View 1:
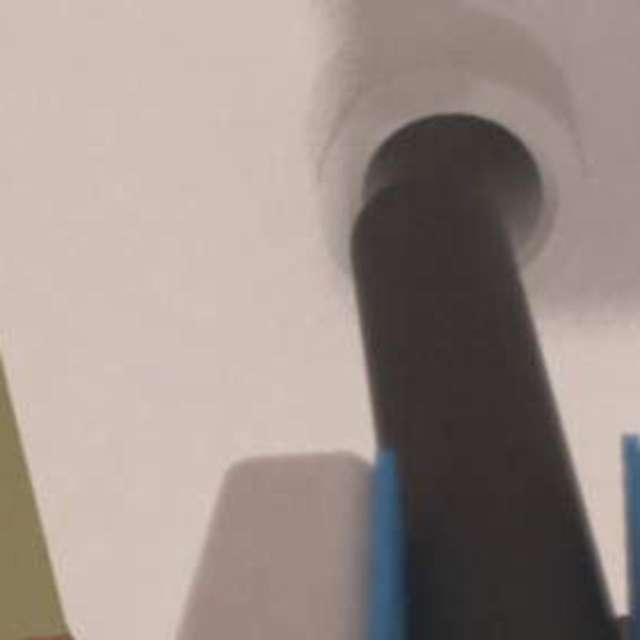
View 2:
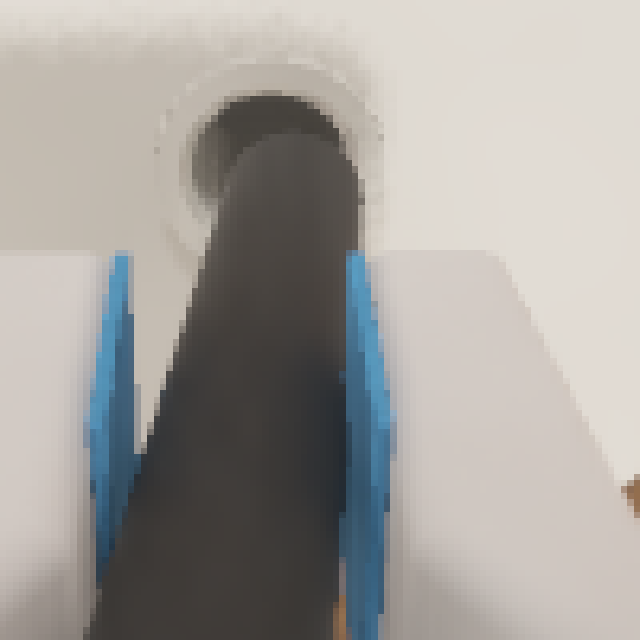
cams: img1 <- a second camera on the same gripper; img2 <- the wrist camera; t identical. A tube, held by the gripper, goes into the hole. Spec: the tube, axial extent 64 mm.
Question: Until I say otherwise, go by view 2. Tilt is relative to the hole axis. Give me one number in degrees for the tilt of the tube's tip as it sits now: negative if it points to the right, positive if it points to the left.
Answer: -5°
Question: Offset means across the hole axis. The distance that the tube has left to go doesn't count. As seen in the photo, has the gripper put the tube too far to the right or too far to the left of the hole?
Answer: It has put it too far to the right.
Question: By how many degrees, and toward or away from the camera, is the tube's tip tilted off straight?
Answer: 4 degrees, away from the camera.
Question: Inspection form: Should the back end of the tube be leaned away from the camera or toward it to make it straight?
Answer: The back end should be leaned 4° away from the camera.
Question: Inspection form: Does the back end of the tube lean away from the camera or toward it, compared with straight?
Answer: The back end leans 4° toward the camera.
